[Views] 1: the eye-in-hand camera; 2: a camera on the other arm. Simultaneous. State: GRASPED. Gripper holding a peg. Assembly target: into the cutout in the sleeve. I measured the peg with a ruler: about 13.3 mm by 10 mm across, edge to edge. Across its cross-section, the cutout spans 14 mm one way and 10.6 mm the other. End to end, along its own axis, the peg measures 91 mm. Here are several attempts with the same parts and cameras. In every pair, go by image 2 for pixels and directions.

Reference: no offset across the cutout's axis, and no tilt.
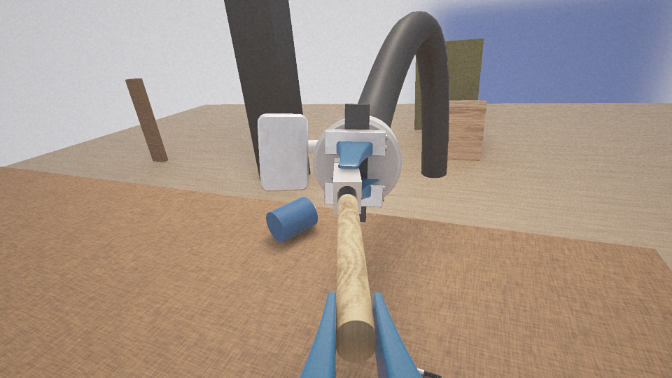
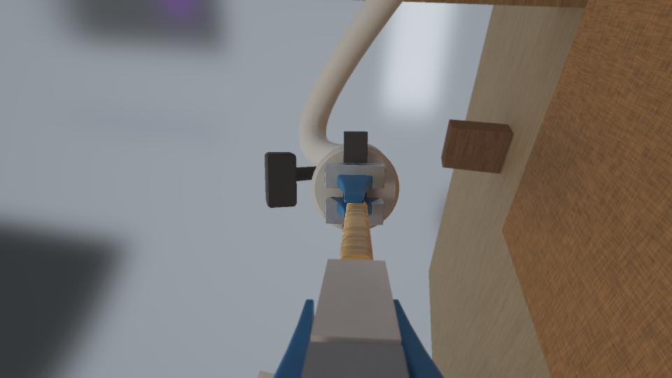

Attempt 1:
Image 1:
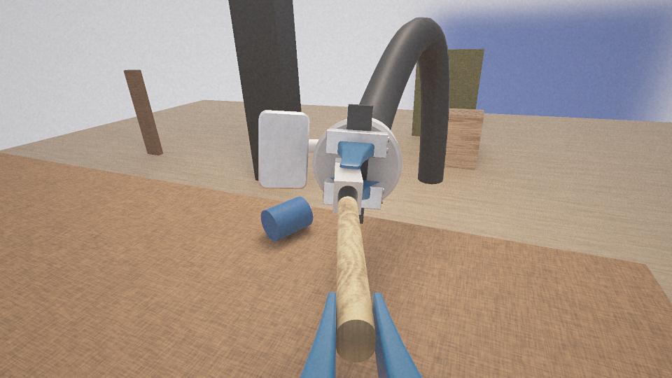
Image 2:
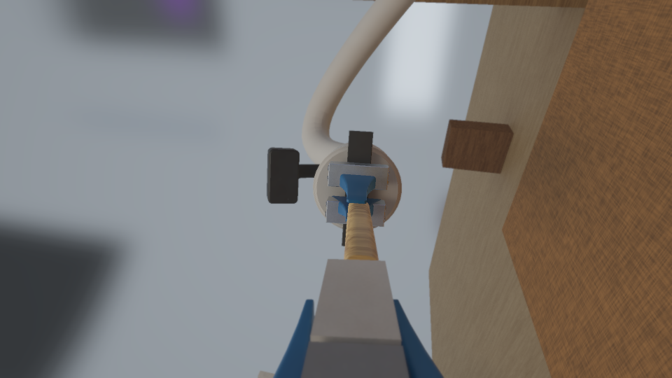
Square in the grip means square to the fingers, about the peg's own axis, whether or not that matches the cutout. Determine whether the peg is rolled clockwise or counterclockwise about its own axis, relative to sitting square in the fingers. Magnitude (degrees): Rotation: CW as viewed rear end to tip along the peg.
0 deg
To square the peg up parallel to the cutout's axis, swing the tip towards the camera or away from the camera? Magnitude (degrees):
0 deg
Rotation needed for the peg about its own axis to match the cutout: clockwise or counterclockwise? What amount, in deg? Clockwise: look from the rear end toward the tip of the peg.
Clockwise, 3 deg
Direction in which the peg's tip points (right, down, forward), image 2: [-0.06, 0.19, -0.98]
